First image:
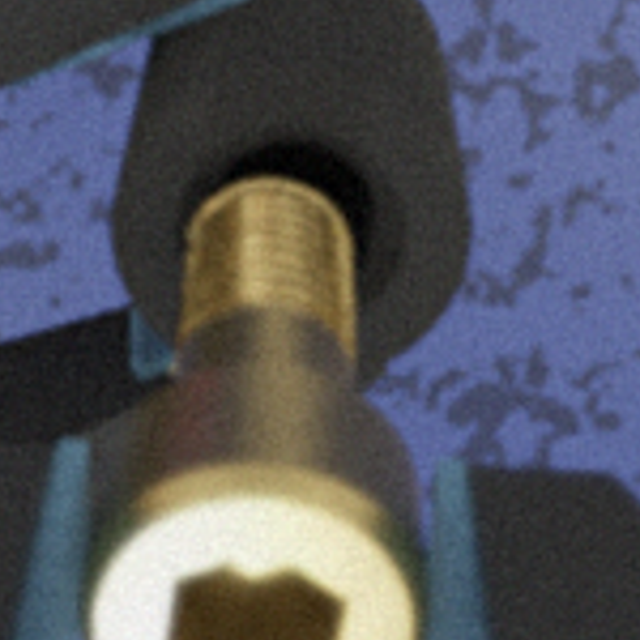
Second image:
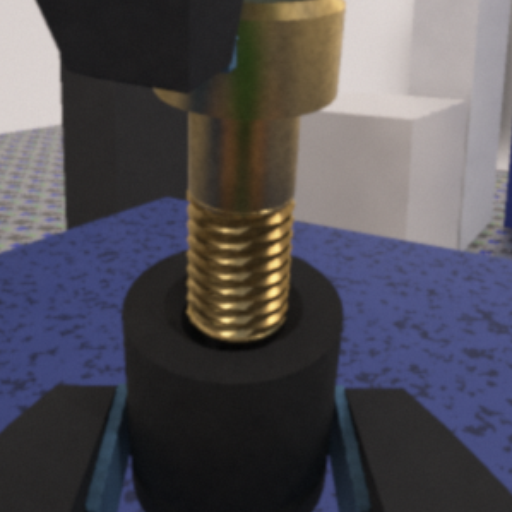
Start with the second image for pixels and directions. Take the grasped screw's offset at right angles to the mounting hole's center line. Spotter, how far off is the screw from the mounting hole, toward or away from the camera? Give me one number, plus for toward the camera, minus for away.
+2 mm
